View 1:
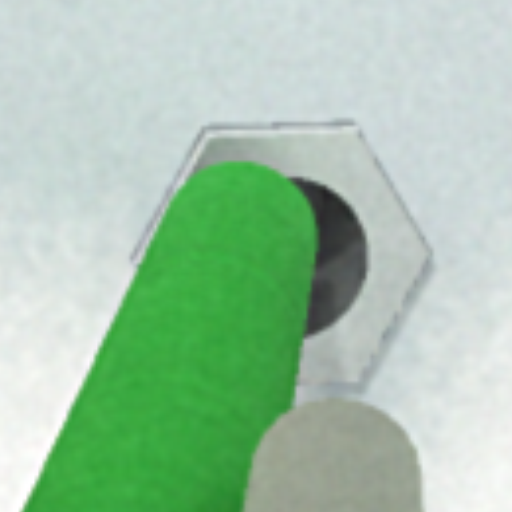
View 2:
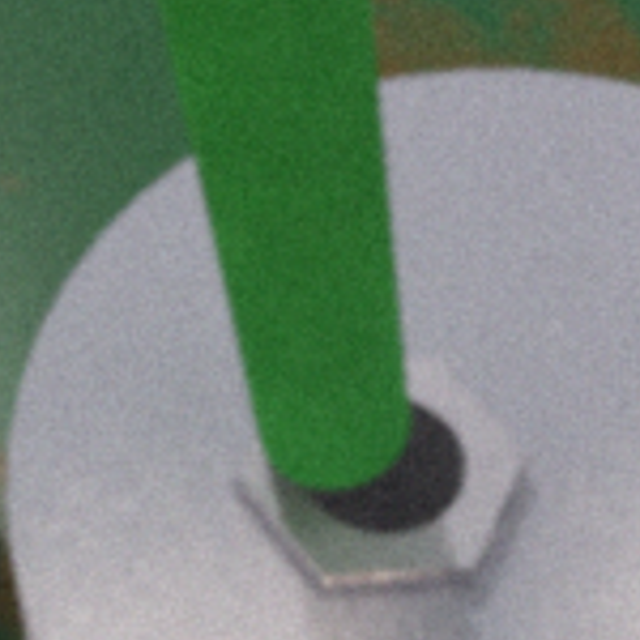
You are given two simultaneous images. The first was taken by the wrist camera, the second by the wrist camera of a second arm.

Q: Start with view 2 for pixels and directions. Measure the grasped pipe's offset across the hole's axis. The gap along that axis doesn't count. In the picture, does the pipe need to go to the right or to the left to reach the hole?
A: It needs to go to the right.
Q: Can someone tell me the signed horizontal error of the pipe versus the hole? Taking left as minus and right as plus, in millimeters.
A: -4.4 mm
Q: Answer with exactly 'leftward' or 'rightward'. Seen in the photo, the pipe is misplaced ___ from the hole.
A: leftward
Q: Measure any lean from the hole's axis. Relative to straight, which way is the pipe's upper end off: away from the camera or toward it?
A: Its upper end is off toward the camera.
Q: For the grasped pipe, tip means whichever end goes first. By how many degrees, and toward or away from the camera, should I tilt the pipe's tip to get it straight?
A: 2 degrees, toward the camera.
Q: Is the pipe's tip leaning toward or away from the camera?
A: It's leaning away from the camera.
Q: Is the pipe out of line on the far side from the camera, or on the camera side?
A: On the far side from the camera, 1.4 mm.
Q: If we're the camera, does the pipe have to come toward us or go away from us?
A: toward us
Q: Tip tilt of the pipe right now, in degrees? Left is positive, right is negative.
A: -9°
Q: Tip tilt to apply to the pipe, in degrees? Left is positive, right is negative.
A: +9°
